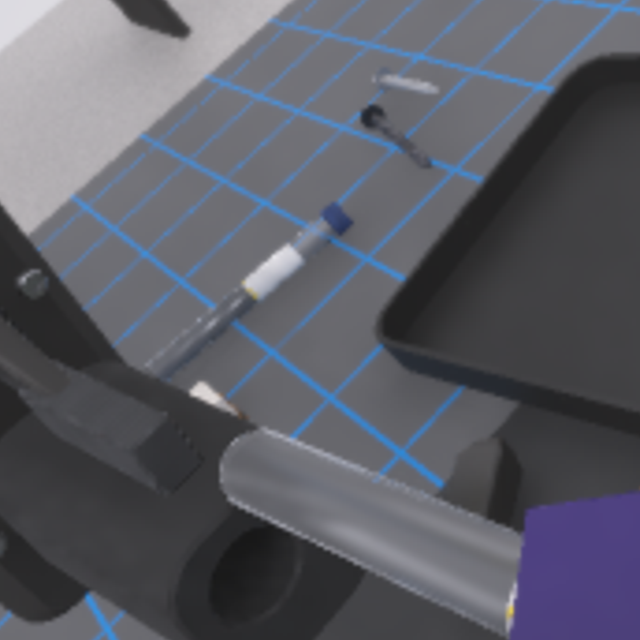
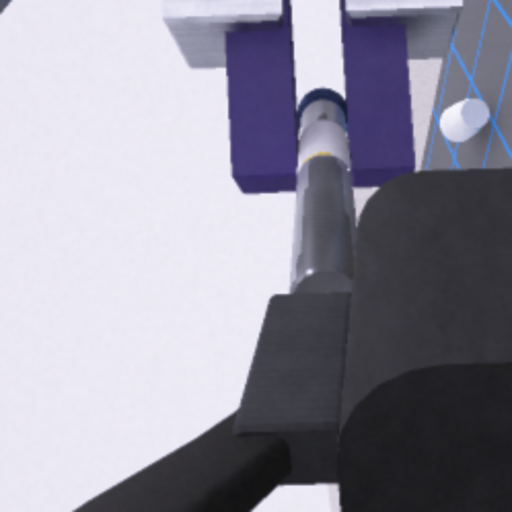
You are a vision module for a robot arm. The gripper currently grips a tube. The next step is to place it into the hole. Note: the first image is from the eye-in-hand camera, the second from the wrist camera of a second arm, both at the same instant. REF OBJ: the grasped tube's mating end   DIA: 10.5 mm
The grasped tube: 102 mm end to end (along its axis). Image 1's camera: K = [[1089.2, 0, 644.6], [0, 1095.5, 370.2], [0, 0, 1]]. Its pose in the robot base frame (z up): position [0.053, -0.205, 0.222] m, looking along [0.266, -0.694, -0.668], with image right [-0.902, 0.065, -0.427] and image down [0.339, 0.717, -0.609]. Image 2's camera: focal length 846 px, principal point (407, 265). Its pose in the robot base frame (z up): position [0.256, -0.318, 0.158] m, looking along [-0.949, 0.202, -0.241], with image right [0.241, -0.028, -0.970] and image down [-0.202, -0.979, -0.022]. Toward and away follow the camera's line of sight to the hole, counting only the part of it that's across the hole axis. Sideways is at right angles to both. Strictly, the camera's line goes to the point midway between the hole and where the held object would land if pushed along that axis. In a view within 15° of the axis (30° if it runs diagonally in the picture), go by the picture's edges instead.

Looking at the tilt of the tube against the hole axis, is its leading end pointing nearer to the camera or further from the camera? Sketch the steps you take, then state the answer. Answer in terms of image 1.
If it were straight, the tube would be seen about 44° from end-on
It's seen about 40° from end-on
Its rear end leans 44 - 40 = 4° nearer to the camera, so its leading end points further from the camera
Final answer: Further
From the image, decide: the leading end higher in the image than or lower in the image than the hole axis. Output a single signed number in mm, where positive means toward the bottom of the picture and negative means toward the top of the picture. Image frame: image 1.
-12.1
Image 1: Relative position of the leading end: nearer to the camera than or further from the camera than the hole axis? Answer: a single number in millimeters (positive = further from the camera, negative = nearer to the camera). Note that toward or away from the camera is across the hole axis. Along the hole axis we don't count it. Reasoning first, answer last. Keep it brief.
Image 1: leading end at (251, 465), hole at (257, 575)
Image 2: leading end at (326, 301), hole at (454, 255)
Let g be the gap along the axis, d the offset away from image 1's camera, and s the offset downward in image 1
s ≈ -12.1 mm
In image 1 it looks -8.4 mm out along the axis: 0.73 g + 0.68 d + 0.03 s = -8.4
In image 2 it looks -18.2 mm across the axis (right is positive): 0.9 d + 0.43 s = -18.2
Solving: g = 2.4 mm, d = -14.4 mm
Final answer: -14.4
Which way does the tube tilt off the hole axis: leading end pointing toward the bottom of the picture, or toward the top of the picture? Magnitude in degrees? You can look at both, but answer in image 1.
Down, 1 degree
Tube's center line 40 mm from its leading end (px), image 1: (470, 564)
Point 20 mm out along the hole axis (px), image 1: (356, 632)
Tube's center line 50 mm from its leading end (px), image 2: (324, 182)
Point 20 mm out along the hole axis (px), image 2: (444, 201)
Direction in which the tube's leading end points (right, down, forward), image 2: [0.09, 0.42, -0.90]
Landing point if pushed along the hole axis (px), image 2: (325, 310)
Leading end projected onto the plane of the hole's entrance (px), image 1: (239, 459)
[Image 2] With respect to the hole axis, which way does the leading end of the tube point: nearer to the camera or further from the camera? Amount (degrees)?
0 degrees
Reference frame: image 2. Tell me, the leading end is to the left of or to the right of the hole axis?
Left
